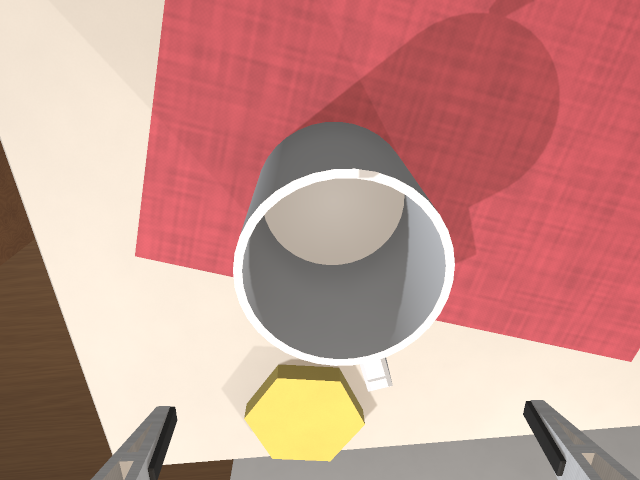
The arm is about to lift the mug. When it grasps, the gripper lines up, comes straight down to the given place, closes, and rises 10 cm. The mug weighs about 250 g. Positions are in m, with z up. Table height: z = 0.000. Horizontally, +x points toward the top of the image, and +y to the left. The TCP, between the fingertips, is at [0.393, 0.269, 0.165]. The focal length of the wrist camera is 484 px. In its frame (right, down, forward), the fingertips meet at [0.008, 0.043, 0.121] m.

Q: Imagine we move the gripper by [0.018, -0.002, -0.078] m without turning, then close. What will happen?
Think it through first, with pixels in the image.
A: Open fingertips: [227, 227] and [454, 225]
Their height above the table: 0.087 m
Way in: clear.
The fingers overlap it by 0.005 m from their tips.
Width at the pads: 0.077 m
Once gripped, the pads press on it about 20° from head-on.
Weight: about 250 g
Center of mass: [339, 235], 0.026 m horizontally from the middle of where it's gripped
The pads can hold that.
Answer: It's held firmly, and lifts cleanly.

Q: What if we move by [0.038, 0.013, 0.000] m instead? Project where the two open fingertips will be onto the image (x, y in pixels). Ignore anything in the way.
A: [94, 279] and [493, 275]

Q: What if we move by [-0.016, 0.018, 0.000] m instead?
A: [113, 459] and [445, 453]
